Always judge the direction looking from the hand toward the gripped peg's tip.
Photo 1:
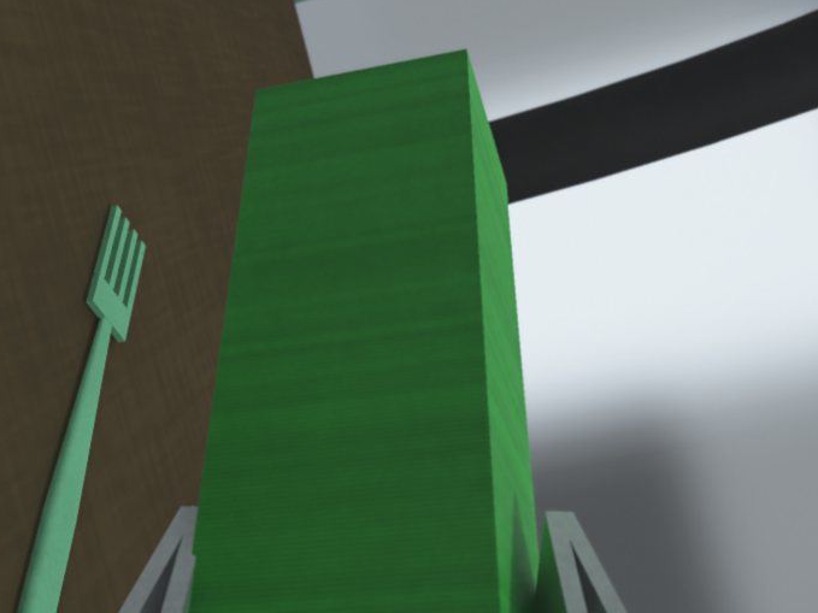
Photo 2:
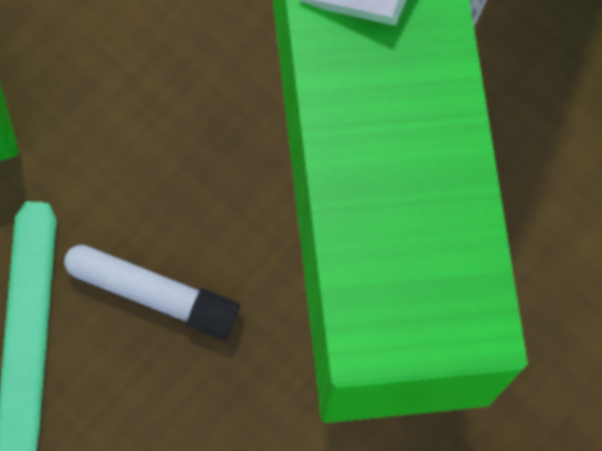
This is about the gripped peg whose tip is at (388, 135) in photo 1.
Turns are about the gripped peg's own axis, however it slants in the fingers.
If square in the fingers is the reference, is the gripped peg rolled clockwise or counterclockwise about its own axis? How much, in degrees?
counterclockwise, 17°

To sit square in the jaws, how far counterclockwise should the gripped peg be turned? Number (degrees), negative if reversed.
-17
